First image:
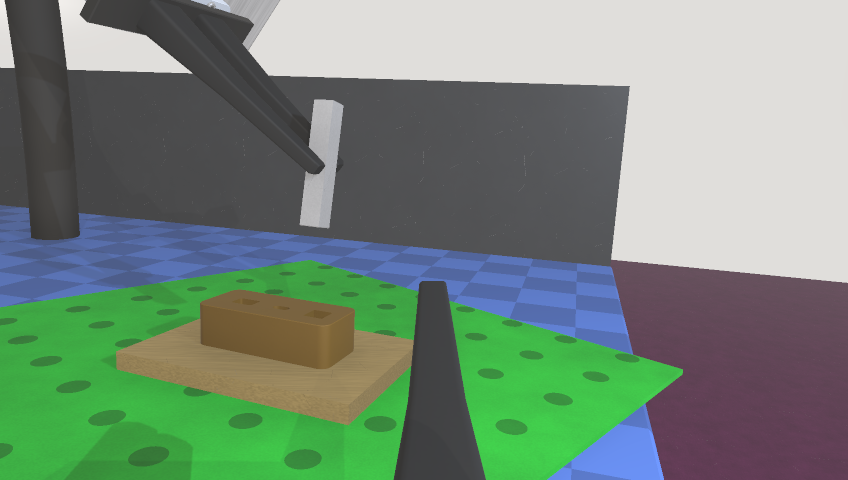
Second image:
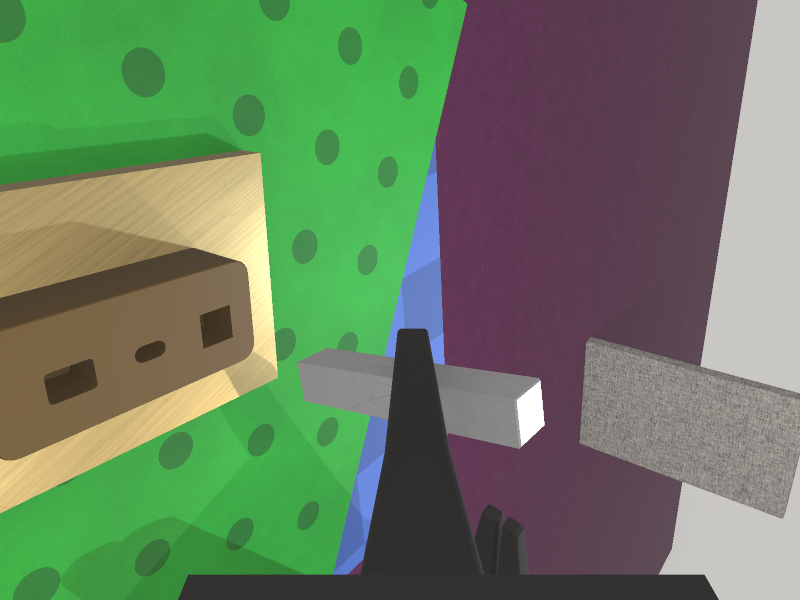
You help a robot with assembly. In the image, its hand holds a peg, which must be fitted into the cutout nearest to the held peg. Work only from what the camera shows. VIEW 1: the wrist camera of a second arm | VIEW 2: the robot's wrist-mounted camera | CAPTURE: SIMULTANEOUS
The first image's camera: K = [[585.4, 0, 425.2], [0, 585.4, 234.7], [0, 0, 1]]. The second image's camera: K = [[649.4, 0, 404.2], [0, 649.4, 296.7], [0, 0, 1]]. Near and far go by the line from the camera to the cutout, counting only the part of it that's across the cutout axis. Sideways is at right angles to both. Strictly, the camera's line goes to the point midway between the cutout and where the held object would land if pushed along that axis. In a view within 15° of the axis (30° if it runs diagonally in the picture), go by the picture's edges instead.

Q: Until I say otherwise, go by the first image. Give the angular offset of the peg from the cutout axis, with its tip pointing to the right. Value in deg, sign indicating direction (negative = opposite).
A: -5

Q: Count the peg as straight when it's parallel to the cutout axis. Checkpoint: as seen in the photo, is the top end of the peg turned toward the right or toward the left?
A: right

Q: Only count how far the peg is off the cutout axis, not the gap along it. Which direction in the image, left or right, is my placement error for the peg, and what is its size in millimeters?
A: Left, 2.3 mm

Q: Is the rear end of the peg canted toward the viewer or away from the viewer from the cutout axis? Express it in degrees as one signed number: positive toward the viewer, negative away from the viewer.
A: -9

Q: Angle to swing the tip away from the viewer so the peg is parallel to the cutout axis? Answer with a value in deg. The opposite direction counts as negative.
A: +9

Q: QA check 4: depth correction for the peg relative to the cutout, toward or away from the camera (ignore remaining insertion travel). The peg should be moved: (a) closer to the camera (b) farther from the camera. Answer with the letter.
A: a

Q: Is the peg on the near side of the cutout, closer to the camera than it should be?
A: No
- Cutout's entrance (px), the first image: [317, 314]
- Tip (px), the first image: [314, 226]
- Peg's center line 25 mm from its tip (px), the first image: [320, 171]
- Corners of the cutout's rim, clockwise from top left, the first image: [302, 315], [314, 309], [332, 312], [321, 318]
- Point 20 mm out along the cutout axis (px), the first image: [318, 272]
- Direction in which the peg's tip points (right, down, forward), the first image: [-0.12, 0.99, 0.01]
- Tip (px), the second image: [315, 373]
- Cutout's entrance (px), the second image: [216, 326]
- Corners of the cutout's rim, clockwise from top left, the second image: [199, 315], [229, 304], [232, 337], [203, 348]
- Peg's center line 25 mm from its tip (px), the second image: [396, 388]
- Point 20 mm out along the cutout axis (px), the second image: [264, 345]
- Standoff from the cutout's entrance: 40.7 mm
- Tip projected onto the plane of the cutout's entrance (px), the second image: [209, 330]
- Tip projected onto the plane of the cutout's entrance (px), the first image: [312, 313]

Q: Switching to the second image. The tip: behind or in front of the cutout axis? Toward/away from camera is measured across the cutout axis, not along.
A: In front

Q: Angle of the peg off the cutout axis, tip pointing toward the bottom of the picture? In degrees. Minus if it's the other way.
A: +8
